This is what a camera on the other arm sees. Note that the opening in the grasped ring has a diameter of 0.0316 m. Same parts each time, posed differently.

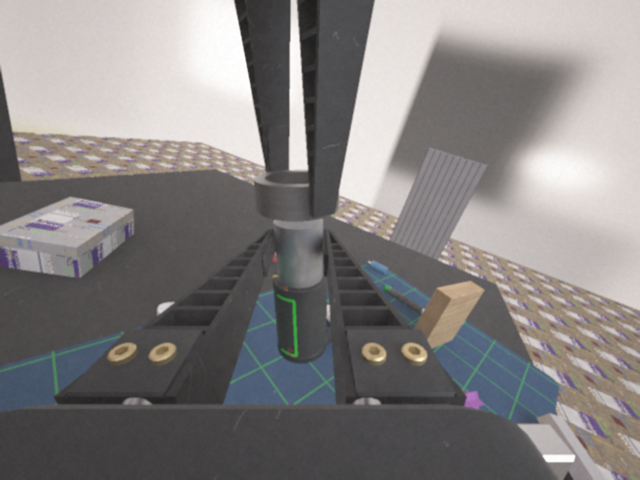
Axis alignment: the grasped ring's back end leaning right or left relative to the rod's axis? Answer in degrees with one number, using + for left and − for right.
0.0
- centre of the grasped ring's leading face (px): (298, 207)

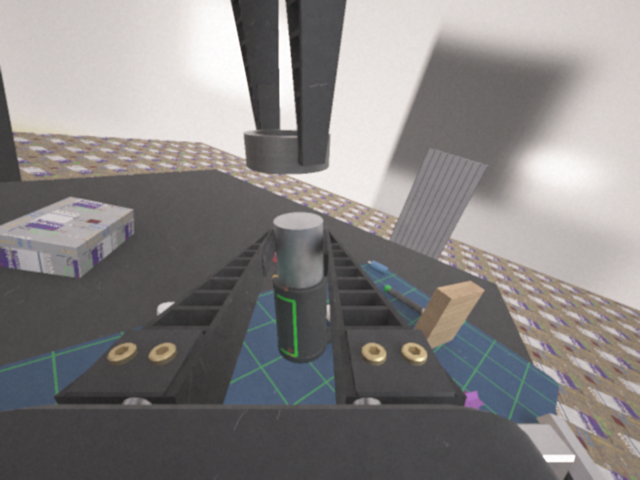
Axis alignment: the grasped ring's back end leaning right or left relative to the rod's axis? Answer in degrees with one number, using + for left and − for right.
-1.2
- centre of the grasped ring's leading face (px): (288, 165)

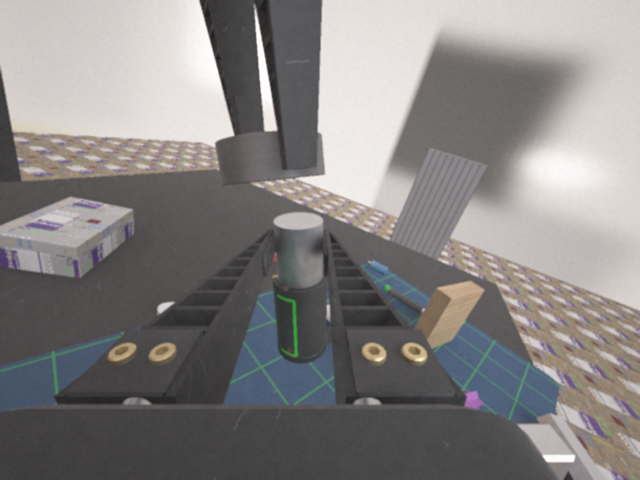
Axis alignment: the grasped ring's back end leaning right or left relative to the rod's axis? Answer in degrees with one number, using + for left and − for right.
+4.4
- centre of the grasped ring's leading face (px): (275, 180)

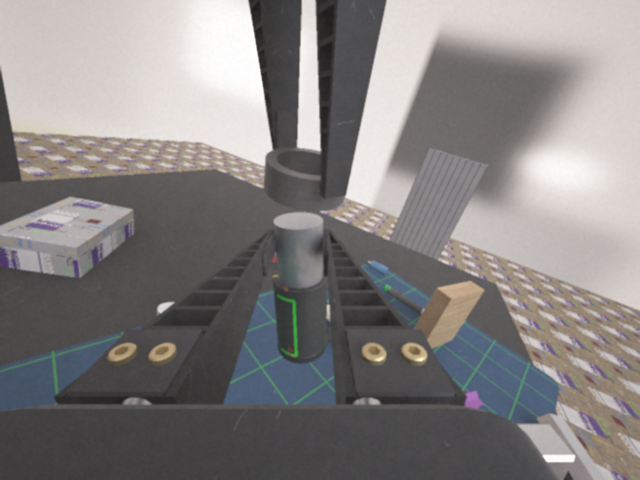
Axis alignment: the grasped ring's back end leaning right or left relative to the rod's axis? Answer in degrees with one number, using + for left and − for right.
-8.4
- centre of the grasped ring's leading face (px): (304, 191)

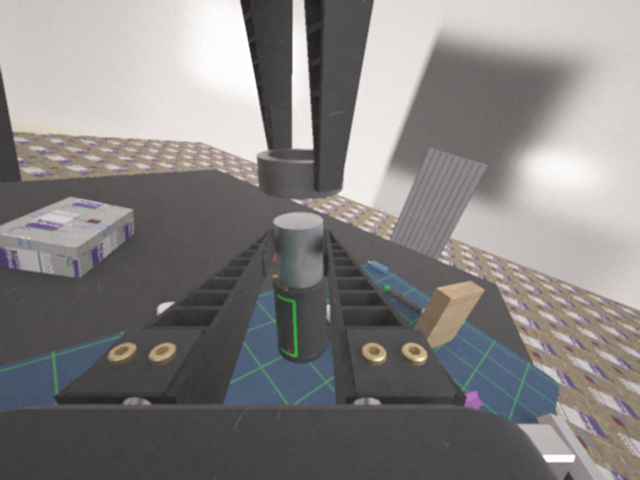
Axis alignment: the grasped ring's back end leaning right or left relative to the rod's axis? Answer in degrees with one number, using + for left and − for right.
-1.1
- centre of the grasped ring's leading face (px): (301, 186)

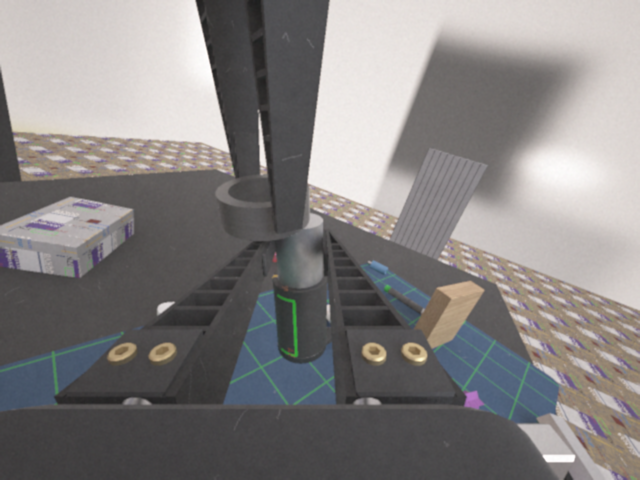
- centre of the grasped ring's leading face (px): (266, 218)

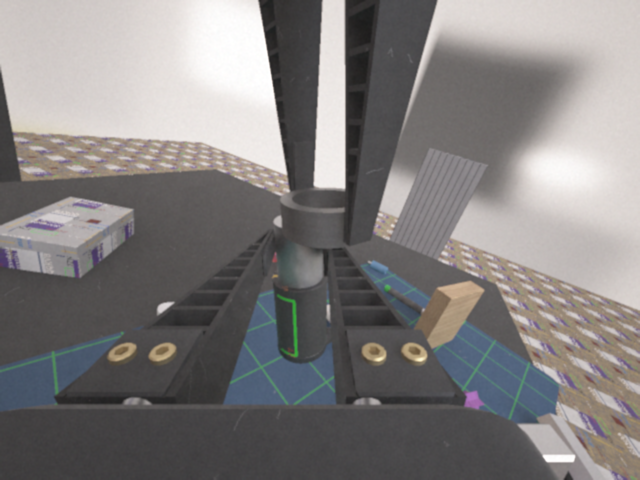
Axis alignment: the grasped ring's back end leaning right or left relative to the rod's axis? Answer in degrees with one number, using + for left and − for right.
0.0
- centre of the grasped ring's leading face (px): (326, 229)
